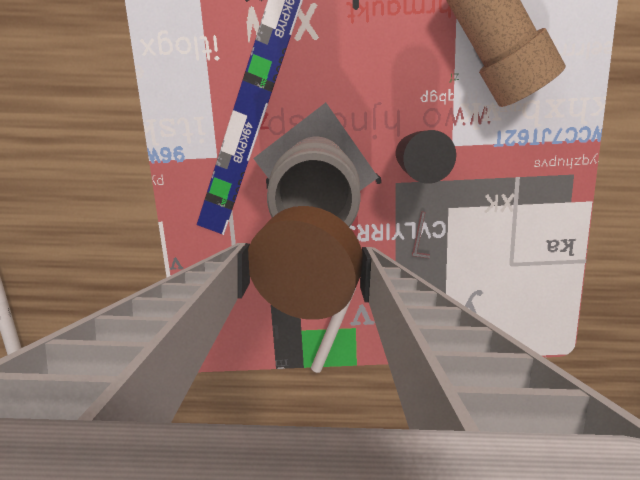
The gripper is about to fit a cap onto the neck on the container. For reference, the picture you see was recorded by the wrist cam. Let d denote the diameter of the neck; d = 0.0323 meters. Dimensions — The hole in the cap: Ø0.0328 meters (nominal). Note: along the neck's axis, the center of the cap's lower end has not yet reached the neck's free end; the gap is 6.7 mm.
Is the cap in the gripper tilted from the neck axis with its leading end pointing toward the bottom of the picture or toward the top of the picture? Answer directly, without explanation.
up
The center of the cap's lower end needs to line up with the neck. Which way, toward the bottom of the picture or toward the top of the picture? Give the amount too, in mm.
18.1 mm up
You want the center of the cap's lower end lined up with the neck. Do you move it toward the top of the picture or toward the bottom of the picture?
up
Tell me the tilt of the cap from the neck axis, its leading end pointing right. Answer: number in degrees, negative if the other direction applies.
+17
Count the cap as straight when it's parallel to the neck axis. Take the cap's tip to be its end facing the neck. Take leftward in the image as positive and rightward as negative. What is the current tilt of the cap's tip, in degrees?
-17°
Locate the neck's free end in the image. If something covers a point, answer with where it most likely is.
(313, 199)
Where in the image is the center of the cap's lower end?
(311, 255)
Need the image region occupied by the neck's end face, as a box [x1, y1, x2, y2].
[268, 153, 358, 242]
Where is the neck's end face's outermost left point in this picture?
(268, 199)
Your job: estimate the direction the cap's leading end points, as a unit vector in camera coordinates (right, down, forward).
[0.30, -0.45, 0.84]
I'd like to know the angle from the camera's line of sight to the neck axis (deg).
10
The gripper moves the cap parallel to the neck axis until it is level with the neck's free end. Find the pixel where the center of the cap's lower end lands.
(311, 249)
